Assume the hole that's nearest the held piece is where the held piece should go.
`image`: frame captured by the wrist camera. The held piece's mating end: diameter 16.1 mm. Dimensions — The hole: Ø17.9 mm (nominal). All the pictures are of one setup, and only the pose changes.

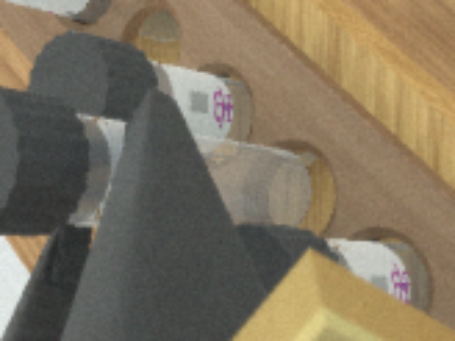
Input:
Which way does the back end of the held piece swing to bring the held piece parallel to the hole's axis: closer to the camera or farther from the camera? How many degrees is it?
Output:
0 degrees
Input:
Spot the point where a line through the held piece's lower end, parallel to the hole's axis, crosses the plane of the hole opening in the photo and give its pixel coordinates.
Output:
(285, 193)
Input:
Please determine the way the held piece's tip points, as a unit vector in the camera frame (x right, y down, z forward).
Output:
[0.64, 0.06, 0.76]
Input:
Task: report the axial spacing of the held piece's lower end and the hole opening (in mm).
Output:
2.6

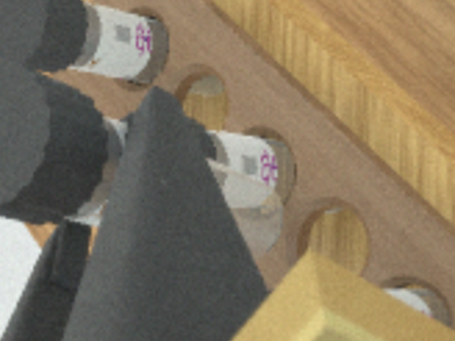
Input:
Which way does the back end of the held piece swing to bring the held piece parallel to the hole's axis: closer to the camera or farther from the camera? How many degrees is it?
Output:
8 degrees farther
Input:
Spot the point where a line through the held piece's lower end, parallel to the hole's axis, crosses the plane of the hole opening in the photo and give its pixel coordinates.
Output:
(337, 225)
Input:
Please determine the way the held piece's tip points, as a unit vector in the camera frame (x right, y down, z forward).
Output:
[0.52, 0.17, 0.83]
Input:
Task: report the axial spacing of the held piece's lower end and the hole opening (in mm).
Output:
32.6

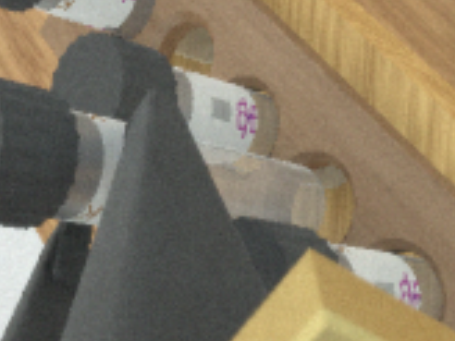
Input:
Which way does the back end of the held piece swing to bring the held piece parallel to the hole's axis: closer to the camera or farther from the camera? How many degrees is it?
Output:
0 degrees
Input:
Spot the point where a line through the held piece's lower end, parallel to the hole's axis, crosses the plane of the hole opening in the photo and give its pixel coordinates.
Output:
(307, 211)
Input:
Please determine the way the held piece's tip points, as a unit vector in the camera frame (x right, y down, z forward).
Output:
[0.70, 0.12, 0.70]
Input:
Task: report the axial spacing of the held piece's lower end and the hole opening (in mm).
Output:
4.3

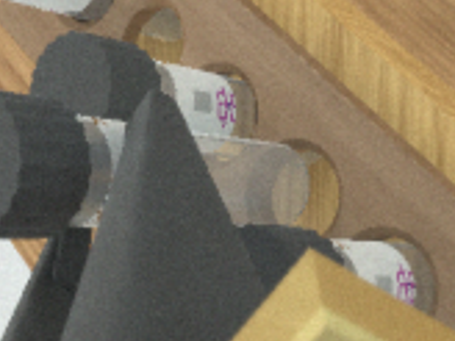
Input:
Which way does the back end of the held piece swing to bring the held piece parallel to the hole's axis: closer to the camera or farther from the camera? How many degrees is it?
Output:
1 degree farther
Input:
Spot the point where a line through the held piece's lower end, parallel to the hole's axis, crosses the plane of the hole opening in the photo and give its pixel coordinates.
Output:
(283, 187)
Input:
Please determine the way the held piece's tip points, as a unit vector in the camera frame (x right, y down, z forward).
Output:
[0.64, 0.03, 0.77]
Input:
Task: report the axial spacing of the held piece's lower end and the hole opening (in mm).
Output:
2.5

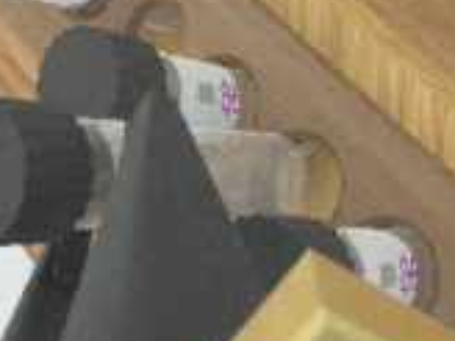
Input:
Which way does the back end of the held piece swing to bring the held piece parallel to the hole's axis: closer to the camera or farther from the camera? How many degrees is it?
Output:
2 degrees farther
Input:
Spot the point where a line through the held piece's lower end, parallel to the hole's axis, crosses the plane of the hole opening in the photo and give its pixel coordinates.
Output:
(287, 178)
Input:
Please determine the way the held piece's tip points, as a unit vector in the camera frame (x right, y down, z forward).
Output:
[0.62, -0.01, 0.79]
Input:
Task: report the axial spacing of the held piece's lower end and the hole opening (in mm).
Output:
5.6

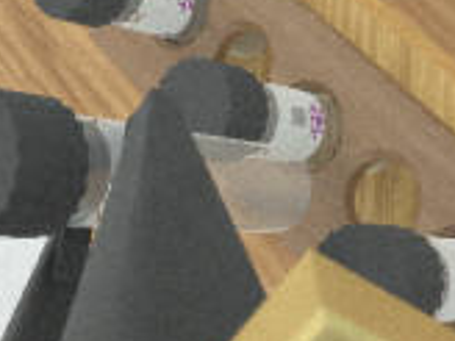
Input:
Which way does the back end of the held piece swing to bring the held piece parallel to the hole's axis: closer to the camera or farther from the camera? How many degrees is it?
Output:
0 degrees
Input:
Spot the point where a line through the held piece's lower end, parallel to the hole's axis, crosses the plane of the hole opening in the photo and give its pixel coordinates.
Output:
(376, 199)
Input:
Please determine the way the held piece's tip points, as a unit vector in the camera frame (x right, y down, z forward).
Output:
[0.64, 0.04, 0.76]
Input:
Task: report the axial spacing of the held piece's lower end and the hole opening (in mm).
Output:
36.6

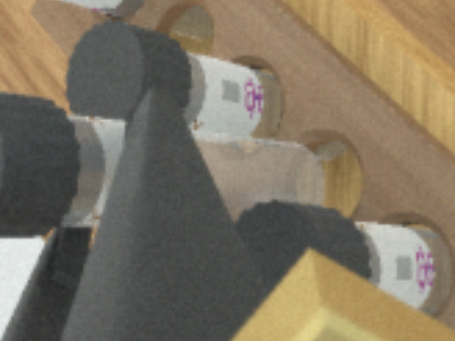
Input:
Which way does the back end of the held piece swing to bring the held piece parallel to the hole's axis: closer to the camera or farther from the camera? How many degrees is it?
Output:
2 degrees closer
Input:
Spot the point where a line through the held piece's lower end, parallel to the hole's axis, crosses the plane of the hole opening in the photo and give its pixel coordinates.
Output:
(325, 191)
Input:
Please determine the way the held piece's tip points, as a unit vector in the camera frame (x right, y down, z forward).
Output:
[0.70, 0.04, 0.71]
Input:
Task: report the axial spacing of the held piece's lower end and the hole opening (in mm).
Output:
10.9

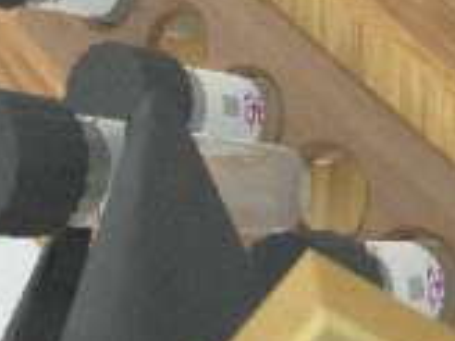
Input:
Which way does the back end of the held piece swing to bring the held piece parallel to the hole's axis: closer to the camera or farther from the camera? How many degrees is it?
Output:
0 degrees
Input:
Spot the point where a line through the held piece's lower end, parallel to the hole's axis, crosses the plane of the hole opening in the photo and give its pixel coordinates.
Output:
(306, 191)
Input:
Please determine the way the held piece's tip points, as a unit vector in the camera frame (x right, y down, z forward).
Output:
[0.64, 0.04, 0.76]
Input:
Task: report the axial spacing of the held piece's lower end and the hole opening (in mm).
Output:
9.6
